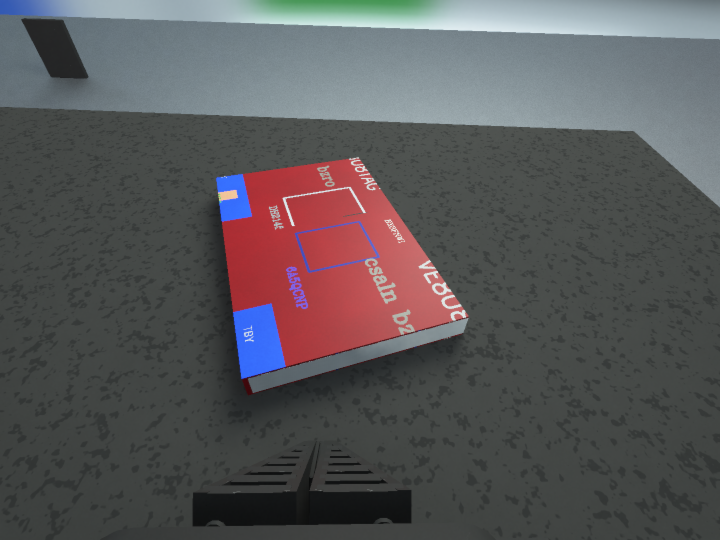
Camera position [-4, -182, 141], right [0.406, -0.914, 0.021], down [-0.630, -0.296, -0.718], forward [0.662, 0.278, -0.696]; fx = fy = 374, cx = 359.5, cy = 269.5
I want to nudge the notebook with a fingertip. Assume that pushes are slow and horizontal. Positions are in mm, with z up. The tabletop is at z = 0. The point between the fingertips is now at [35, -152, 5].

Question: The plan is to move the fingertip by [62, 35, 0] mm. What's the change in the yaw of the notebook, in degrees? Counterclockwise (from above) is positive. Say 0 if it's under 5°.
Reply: 0

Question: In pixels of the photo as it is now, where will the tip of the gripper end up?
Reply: [316, 299]

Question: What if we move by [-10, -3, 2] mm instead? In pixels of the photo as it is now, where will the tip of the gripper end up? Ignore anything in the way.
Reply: [313, 486]
